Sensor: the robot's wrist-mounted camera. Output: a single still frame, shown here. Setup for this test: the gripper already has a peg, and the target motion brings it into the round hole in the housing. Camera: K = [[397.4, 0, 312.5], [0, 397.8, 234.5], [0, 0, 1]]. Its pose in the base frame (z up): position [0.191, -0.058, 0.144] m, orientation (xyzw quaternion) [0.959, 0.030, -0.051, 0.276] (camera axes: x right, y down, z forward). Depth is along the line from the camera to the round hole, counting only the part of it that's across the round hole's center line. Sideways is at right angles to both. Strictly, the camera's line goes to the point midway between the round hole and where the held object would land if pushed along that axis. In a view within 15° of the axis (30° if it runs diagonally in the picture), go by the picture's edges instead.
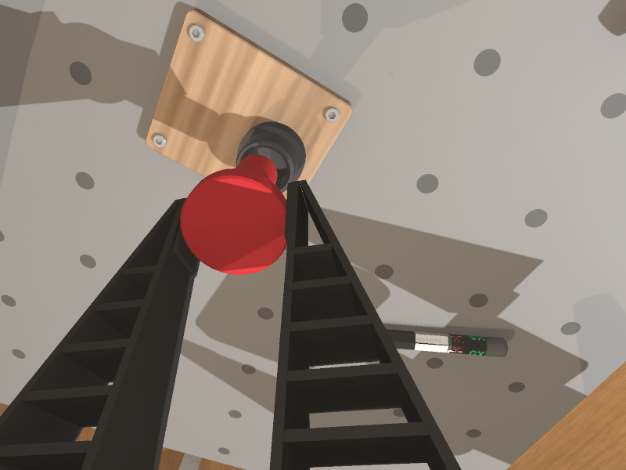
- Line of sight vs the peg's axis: 19°
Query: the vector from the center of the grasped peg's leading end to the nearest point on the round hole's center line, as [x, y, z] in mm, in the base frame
[0.4, -2.3, 0.0]
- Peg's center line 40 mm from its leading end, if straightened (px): (217, 241)
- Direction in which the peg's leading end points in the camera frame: [-0.01, -0.44, 0.90]
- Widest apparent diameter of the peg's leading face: 35 px
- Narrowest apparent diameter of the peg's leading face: 33 px
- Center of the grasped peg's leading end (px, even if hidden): (257, 173)
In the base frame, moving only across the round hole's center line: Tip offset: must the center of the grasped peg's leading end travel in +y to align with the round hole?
No
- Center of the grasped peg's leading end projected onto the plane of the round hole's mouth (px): (263, 163)
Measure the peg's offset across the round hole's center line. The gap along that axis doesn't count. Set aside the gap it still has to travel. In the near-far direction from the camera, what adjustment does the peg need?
Move it farther from the camera.
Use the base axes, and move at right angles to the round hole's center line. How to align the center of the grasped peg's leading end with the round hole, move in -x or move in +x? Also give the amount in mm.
+x, 0.4 mm
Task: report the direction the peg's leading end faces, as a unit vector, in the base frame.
[-0.12, -0.11, -0.99]
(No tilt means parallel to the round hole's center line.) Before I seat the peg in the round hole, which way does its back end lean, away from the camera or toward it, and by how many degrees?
Toward the camera, by 9 degrees.
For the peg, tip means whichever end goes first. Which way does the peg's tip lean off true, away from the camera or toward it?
Away
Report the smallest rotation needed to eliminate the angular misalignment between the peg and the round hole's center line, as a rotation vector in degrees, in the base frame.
[6, -7, 0]
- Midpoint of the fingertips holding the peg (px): (245, 204)
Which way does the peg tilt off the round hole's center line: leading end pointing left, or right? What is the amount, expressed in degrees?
Left, 3°
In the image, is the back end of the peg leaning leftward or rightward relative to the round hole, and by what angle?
Rightward, 3°
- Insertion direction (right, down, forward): [0.11, -0.53, 0.84]
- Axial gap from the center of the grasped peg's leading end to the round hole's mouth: 8.5 mm
